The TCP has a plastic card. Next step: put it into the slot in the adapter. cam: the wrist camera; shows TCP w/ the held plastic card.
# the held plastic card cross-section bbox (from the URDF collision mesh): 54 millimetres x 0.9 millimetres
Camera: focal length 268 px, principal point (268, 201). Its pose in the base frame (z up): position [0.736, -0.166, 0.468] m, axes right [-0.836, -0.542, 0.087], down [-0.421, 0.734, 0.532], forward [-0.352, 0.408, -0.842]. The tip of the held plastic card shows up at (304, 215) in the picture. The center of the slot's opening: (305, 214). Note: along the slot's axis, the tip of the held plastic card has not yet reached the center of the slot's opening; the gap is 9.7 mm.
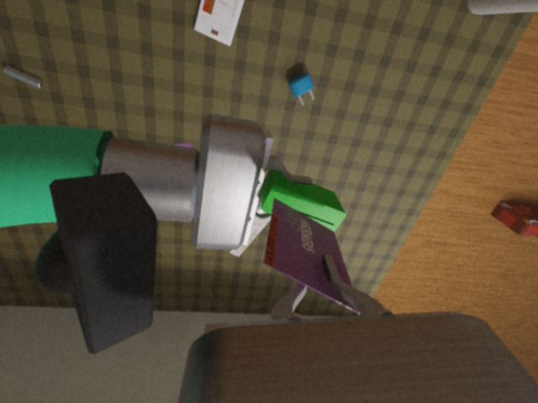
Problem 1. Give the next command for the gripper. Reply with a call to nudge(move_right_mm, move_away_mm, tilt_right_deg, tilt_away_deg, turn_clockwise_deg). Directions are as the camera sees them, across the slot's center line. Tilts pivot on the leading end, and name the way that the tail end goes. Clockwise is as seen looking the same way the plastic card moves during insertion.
nudge(0.8, 6.2, 4, 11, -5)
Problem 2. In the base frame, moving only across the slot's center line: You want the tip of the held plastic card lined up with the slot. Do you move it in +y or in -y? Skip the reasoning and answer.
+y
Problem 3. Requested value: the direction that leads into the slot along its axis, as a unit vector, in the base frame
[-0.05, 0.00, -1.00]
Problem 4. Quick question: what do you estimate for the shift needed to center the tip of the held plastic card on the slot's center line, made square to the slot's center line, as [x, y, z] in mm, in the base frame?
[-5.3, 3.4, 0.3]
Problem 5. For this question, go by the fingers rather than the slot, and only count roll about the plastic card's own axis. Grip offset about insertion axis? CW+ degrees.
+31°
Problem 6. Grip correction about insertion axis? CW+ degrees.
-31°
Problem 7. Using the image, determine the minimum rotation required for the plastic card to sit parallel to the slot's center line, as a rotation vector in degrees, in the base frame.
[-4, -11, 0]
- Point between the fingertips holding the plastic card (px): (312, 258)
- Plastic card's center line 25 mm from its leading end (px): (306, 229)
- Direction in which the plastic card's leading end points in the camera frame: [0.07, -0.36, 0.93]
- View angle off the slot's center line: 35°
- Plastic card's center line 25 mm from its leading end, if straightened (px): (310, 235)
